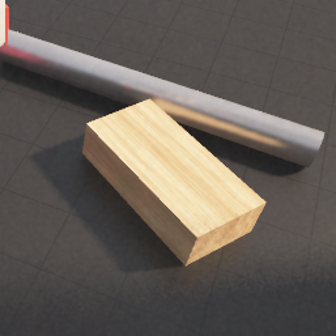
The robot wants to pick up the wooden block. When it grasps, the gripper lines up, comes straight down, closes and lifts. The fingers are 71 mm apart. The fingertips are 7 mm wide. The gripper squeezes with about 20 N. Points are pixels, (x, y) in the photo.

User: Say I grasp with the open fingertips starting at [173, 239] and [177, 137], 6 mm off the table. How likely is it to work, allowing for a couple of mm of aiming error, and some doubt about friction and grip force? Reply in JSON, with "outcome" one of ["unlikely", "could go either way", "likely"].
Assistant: {"outcome": "could go either way"}
